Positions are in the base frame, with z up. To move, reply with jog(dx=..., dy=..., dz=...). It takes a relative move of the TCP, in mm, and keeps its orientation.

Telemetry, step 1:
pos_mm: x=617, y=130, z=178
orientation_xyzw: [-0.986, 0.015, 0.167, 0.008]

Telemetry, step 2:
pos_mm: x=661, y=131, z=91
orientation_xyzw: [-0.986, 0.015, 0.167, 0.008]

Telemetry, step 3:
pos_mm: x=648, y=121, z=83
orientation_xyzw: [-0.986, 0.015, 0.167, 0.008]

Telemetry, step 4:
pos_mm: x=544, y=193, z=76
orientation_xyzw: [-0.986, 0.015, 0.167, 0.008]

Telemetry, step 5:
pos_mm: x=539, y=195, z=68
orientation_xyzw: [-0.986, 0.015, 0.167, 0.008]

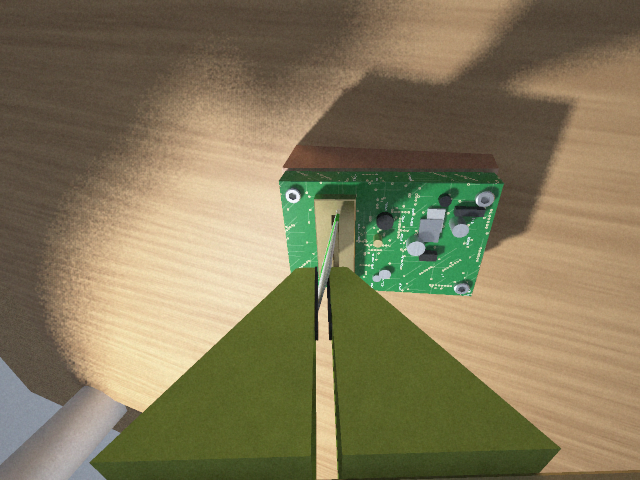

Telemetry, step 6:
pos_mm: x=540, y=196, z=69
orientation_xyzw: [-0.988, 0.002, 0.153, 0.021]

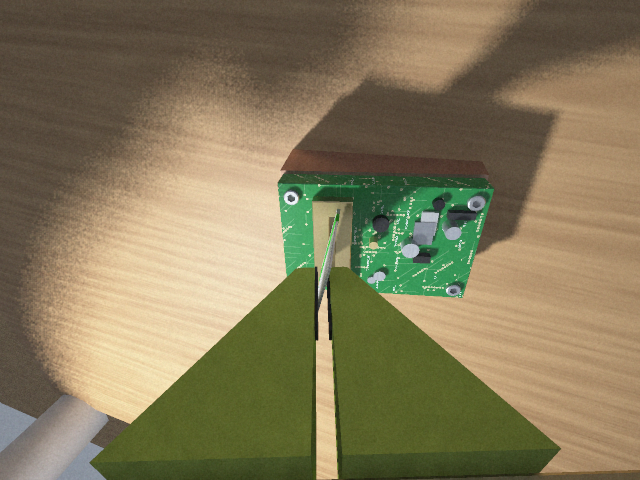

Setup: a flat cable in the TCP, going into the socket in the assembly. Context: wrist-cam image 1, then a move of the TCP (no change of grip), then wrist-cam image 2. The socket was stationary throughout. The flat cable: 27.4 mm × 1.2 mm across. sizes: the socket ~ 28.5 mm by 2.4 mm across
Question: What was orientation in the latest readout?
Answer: [-0.988, 0.002, 0.153, 0.021]
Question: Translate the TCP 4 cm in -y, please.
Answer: jog(dx=0, dy=-40, dz=0)
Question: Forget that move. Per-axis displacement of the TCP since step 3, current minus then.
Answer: x=-108, y=75, z=-14
